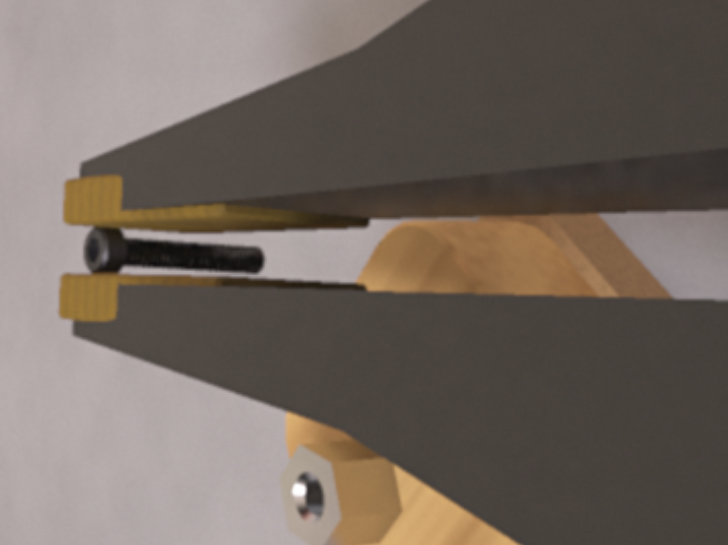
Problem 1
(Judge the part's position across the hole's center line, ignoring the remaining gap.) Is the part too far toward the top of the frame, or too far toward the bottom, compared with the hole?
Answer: Too far toward the top
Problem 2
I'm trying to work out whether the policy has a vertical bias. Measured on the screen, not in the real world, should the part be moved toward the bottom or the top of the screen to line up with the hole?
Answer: Bottom
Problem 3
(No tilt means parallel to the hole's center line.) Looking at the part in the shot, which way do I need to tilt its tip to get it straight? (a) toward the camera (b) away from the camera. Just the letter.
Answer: a
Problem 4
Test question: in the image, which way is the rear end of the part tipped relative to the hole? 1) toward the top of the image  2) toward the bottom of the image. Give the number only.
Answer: 1
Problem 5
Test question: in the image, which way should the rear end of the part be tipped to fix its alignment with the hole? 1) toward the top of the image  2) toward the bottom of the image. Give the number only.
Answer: 2
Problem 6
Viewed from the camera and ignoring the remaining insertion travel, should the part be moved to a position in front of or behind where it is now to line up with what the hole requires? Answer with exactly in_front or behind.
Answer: in_front
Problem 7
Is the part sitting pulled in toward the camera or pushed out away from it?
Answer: Pushed out away from the camera, 6.4 mm.
